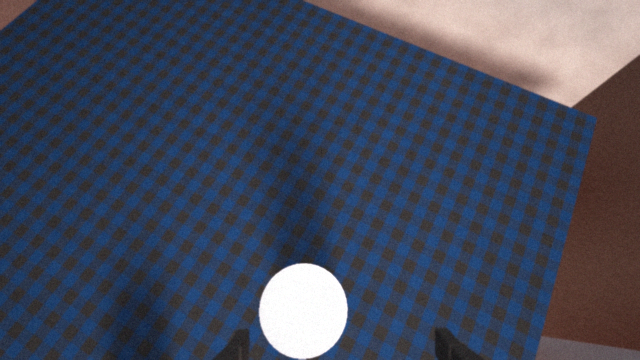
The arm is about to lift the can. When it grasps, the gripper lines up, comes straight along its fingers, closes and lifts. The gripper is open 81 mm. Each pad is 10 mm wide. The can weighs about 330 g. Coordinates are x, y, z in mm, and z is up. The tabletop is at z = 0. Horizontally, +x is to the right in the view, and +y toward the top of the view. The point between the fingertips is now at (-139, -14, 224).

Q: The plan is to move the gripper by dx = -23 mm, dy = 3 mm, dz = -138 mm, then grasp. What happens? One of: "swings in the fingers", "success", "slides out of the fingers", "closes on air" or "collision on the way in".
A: success

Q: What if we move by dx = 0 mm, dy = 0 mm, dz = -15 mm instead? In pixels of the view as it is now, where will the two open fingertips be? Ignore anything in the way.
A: (256, 339) and (423, 337)

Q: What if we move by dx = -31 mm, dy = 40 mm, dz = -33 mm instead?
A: (214, 259) and (353, 258)

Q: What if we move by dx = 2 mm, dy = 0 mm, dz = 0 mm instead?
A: (253, 343) and (438, 341)

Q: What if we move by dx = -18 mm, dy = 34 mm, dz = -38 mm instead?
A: (236, 271) and (374, 270)

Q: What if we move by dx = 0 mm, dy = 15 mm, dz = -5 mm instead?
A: (254, 305) and (426, 304)

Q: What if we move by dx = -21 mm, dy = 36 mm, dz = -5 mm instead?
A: (214, 260) and (378, 259)
